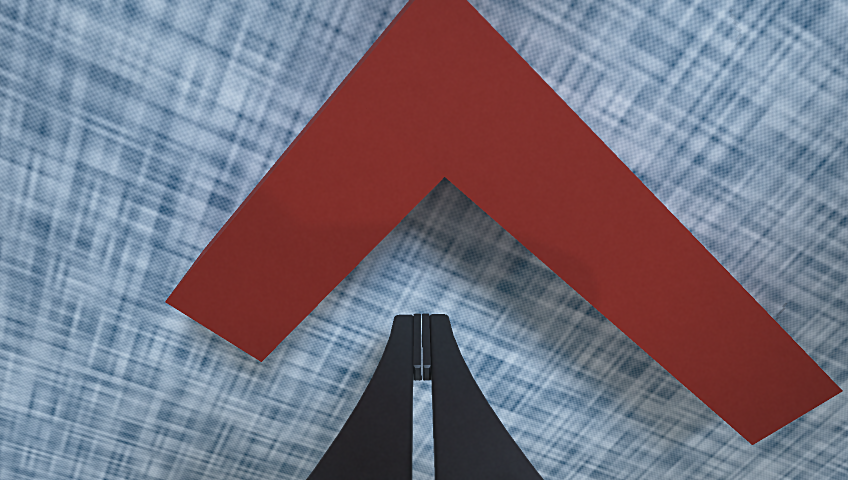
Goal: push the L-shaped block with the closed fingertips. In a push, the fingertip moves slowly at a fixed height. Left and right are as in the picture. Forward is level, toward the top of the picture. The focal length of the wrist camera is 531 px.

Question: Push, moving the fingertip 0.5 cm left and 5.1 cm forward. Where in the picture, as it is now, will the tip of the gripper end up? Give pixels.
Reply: (398, 115)

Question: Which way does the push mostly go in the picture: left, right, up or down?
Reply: up

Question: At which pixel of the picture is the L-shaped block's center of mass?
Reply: (519, 231)

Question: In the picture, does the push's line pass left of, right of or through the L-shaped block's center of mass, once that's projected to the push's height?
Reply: Left of it

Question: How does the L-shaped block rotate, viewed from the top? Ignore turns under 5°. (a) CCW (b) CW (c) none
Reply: b
